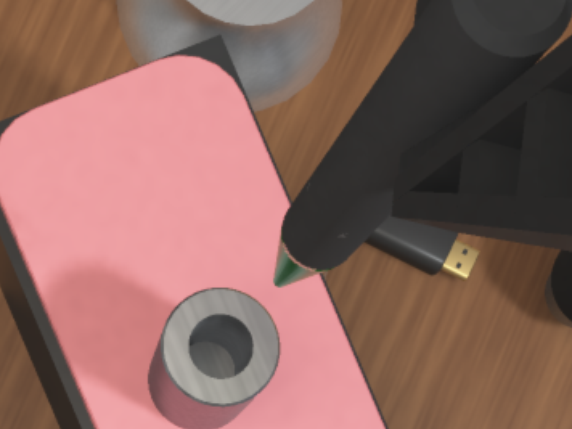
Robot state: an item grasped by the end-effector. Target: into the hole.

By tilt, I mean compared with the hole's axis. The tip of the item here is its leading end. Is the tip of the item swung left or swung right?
It's swung left.
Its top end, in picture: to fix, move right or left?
left
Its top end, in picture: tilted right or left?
right
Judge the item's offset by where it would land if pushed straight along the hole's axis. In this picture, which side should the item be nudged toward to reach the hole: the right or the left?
It should be nudged toward the left.
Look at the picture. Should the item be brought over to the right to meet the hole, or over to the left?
left
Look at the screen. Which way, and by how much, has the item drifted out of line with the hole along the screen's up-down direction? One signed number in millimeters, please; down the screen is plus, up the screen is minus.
-3 mm
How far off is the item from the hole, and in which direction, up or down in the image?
3 mm up
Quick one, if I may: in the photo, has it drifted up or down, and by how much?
Up, 3 mm
